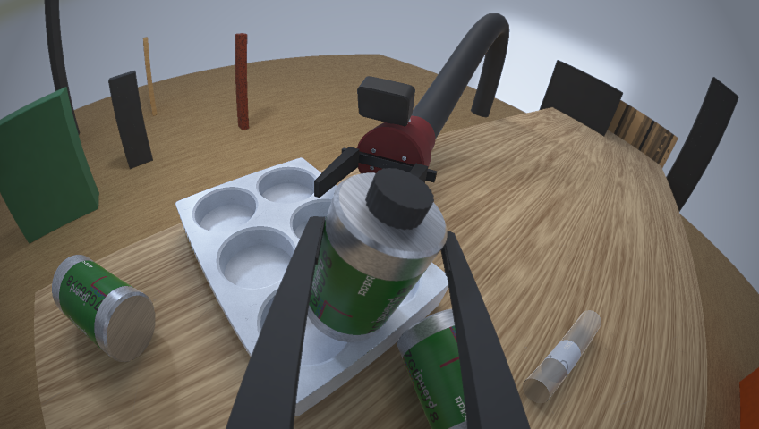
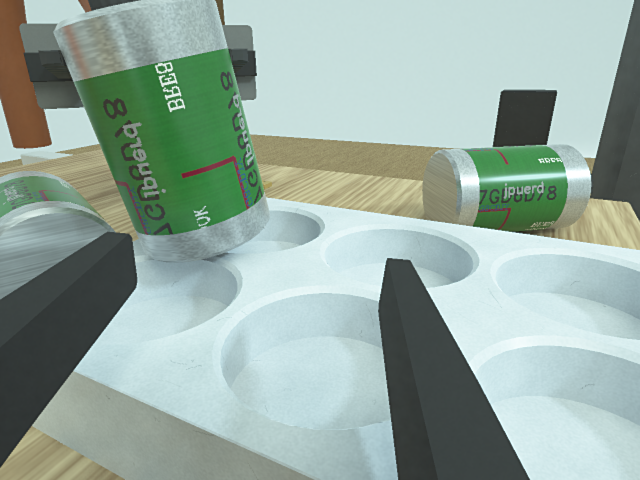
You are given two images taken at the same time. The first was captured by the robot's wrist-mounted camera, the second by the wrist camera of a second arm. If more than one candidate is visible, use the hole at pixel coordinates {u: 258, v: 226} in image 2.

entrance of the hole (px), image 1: [305, 320]
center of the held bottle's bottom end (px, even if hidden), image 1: [345, 304]
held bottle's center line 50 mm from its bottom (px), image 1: [369, 258]
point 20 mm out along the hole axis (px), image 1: [304, 304]
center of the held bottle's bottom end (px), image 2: [209, 232]
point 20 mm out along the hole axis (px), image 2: [255, 186]
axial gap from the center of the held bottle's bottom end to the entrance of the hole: 0.5 cm
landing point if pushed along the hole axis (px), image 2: [210, 243]
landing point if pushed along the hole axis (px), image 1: [344, 308]

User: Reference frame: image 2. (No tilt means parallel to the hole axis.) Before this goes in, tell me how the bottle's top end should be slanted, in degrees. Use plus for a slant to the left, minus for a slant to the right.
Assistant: -11°

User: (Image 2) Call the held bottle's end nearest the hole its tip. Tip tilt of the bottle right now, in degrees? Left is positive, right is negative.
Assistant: -11°

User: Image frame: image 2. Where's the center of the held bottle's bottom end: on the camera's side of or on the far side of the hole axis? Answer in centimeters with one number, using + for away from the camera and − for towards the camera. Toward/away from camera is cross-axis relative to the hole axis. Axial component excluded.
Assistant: -1.6

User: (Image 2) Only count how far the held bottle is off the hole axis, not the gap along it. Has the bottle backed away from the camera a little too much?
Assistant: No

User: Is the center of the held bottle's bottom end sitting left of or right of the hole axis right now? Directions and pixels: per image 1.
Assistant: right

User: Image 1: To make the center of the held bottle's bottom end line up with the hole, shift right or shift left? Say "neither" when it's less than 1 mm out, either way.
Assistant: left
